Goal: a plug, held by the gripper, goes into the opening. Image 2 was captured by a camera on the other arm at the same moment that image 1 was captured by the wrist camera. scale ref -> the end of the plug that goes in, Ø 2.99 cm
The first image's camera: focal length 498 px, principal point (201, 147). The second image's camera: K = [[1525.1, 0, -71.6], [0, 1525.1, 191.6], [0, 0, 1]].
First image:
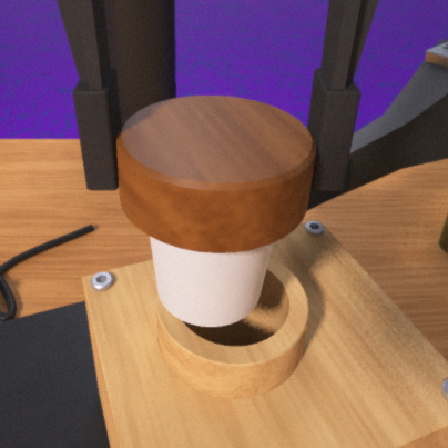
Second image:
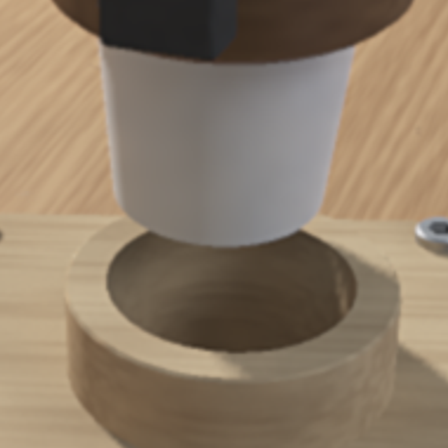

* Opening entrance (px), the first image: (232, 298)
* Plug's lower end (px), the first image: (208, 286)
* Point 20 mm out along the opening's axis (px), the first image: (235, 240)
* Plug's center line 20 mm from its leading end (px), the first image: (212, 222)
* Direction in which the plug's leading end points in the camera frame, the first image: [-0.03, 0.88, 0.48]
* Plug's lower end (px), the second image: (217, 188)
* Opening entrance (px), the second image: (229, 279)
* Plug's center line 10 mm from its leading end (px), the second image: (220, 119)
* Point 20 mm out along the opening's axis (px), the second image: (233, 137)
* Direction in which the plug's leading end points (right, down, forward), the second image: [0.06, 0.85, 0.53]
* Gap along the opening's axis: 8.7 mm
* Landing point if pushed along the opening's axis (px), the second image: (215, 246)
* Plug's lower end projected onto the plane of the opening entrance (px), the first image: (208, 310)

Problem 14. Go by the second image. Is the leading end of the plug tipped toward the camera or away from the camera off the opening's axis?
Away

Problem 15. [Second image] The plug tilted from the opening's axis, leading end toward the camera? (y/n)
No

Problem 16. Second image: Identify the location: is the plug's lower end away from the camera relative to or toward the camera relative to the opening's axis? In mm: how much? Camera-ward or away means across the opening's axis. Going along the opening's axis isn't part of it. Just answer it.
7.5 mm away

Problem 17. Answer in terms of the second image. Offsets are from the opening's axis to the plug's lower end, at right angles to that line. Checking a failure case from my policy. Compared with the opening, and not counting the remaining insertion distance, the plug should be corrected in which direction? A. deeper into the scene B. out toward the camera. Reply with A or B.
B
